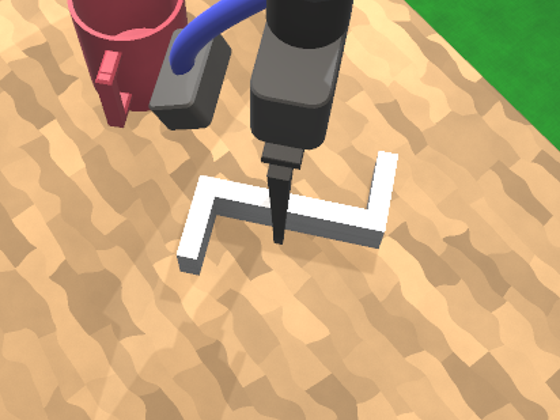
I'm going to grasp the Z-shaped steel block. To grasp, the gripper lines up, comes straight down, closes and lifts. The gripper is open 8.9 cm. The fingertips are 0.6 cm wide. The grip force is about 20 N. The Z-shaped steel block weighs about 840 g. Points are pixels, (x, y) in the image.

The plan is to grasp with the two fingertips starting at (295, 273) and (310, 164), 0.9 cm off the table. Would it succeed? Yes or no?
Yes
